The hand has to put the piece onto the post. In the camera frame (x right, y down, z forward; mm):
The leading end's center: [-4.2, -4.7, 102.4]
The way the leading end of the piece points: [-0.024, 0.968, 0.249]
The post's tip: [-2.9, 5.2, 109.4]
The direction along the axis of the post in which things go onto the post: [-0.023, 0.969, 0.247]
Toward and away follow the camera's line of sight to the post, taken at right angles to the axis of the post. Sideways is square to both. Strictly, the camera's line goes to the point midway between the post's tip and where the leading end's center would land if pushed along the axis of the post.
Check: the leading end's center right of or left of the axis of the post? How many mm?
Left, 2 mm
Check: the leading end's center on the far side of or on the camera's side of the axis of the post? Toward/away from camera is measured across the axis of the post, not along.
Camera's side
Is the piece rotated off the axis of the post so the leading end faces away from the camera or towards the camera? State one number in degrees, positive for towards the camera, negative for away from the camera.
0
